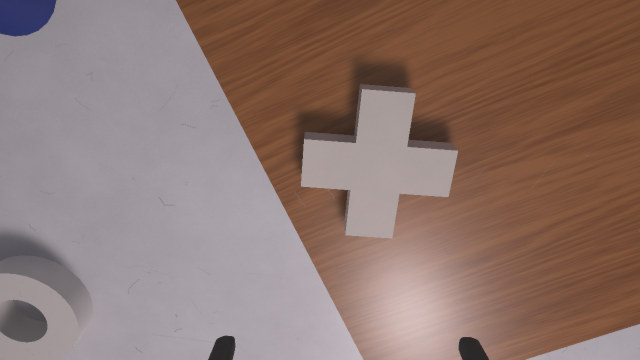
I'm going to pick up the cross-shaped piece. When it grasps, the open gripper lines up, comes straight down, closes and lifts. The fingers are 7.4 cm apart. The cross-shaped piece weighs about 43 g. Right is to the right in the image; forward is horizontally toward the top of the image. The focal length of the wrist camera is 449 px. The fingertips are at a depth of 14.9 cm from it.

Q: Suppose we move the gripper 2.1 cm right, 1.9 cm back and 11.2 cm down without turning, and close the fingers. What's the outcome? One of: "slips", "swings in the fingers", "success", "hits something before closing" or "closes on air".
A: success

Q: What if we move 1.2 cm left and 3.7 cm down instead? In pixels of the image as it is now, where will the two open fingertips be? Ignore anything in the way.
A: [220, 277] and [402, 278]

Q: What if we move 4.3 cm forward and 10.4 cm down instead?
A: [264, 127] and [410, 128]

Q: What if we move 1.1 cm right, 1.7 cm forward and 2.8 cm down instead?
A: [273, 251] and [471, 253]

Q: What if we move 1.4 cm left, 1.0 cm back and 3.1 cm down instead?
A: [215, 306] and [398, 307]
